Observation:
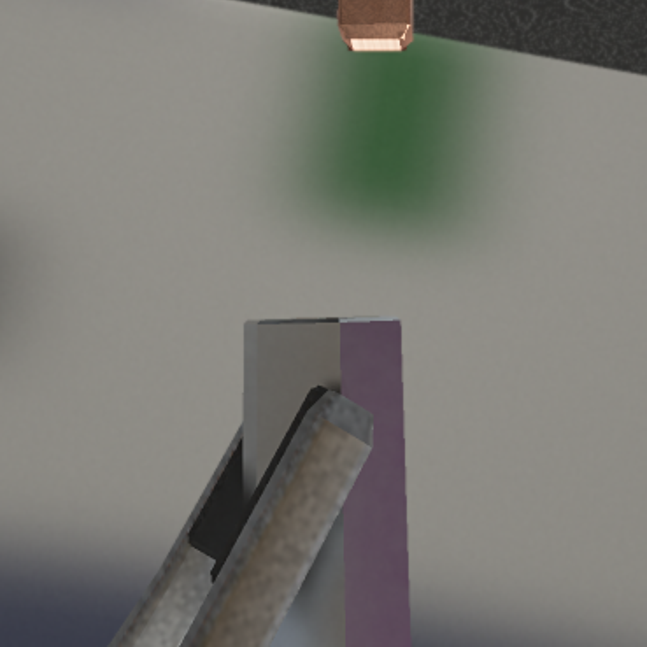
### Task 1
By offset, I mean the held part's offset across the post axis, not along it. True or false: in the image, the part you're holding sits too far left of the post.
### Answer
True

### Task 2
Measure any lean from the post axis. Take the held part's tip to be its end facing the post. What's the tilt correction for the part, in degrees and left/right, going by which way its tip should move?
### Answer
2° right

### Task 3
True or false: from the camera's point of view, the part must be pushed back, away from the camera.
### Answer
True
